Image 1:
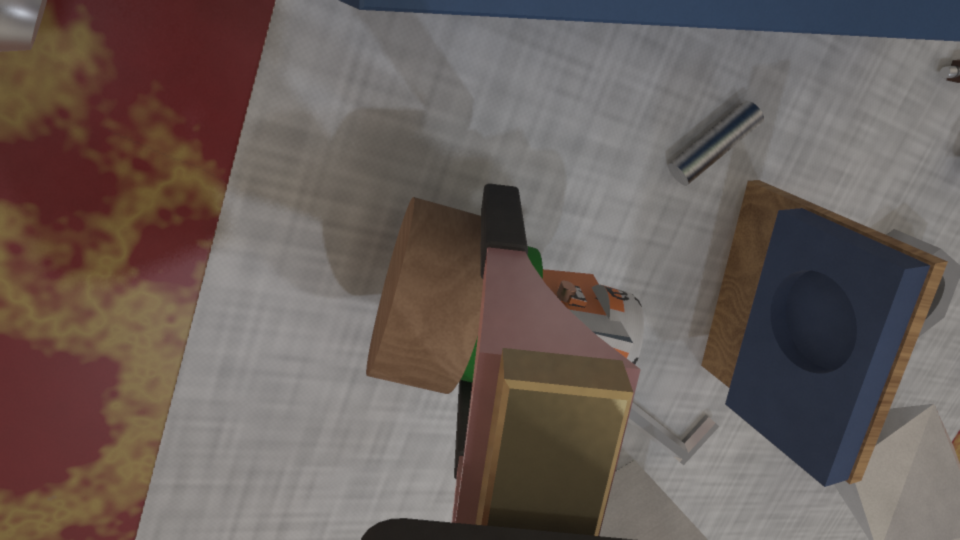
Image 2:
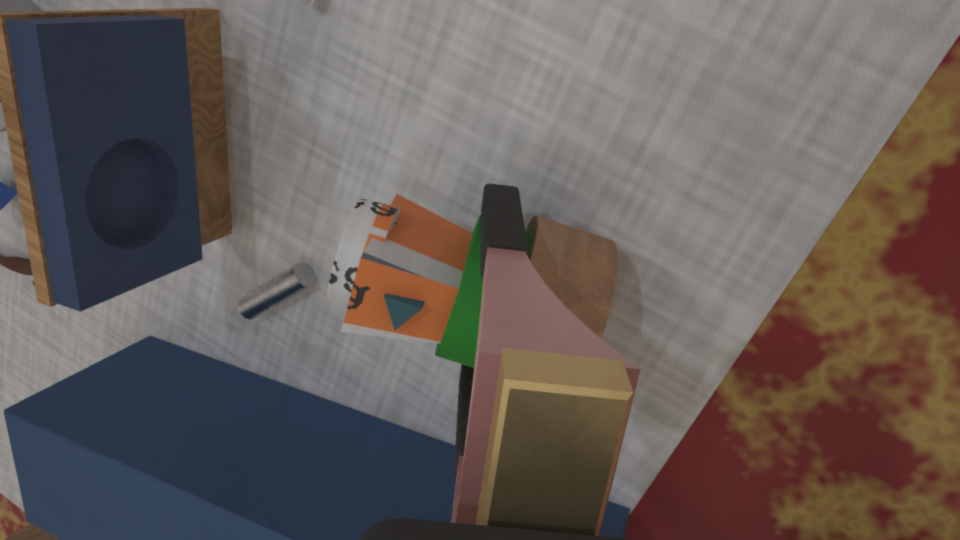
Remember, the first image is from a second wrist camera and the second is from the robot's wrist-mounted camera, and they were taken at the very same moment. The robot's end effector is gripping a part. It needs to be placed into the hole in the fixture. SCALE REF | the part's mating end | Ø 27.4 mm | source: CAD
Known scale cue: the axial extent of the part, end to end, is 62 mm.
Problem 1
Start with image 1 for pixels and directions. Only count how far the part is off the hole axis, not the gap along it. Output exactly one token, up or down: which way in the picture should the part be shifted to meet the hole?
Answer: down
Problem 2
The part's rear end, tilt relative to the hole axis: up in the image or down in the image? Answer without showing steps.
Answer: up
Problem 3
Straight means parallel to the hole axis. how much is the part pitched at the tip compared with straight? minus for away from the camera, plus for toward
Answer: +9°
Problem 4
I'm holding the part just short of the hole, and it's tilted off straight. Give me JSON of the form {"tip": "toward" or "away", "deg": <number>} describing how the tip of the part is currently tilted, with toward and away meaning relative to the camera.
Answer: {"tip": "toward", "deg": 9}
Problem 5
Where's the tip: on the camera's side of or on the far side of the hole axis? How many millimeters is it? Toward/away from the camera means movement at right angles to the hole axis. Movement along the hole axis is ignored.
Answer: far side, 1.9 mm
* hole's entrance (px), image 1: (810, 321)
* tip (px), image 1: (620, 343)
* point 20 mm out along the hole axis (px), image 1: (760, 331)
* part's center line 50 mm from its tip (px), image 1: (437, 297)
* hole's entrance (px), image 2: (135, 194)
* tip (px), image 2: (345, 249)
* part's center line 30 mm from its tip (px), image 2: (461, 286)
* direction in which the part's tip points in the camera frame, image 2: [-0.95, -0.31, -0.06]
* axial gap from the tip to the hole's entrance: 65.9 mm
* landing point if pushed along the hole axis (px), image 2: (146, 196)
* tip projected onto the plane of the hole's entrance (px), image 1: (803, 312)
